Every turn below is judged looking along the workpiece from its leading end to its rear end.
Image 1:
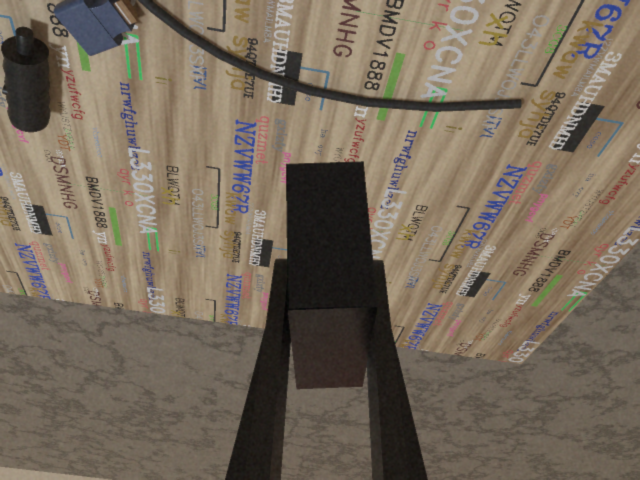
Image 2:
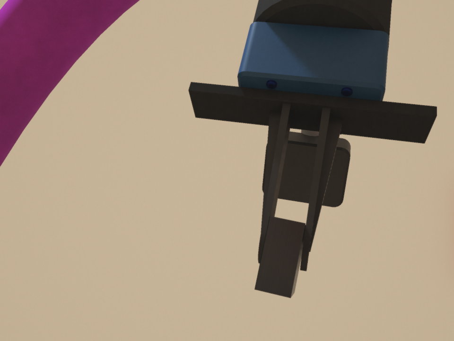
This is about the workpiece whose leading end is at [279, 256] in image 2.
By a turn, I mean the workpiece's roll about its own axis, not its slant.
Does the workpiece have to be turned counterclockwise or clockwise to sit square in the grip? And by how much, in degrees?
3° counterclockwise
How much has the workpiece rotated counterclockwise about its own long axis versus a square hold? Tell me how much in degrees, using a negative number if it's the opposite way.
-3
